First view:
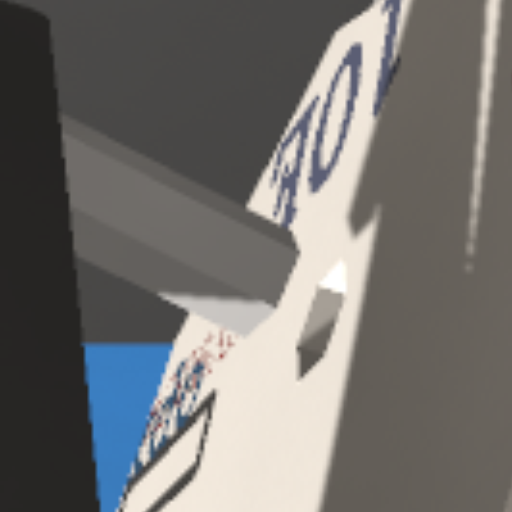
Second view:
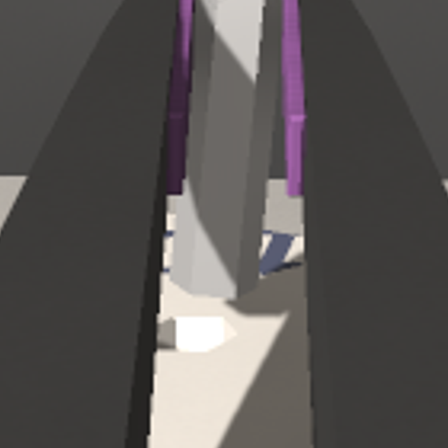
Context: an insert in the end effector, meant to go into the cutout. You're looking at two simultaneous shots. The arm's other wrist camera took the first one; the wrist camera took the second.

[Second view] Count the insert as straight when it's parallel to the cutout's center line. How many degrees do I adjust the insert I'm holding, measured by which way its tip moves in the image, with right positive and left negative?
8°

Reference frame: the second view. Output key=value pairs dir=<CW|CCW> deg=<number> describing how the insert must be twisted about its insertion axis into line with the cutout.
dir=CW deg=10

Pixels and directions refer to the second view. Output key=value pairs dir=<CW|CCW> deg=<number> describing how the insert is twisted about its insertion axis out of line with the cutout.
dir=CCW deg=10

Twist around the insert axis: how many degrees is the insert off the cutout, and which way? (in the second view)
10°, counterclockwise

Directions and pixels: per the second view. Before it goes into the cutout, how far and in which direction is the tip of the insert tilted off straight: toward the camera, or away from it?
2° toward the camera

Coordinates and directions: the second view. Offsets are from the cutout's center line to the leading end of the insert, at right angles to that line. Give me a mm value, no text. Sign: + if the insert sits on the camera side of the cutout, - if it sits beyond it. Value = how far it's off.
0.7

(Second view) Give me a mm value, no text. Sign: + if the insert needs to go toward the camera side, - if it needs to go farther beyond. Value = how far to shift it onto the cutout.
-0.7

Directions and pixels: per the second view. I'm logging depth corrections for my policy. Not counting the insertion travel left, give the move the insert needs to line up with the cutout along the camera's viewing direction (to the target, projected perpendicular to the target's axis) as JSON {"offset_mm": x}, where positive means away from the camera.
{"offset_mm": 0.7}

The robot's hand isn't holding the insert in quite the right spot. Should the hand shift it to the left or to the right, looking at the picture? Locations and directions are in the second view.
It should shift it to the left.

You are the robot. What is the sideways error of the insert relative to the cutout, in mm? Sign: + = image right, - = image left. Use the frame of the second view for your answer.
+2.6 mm

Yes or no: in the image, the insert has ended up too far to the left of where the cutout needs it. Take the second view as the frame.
No
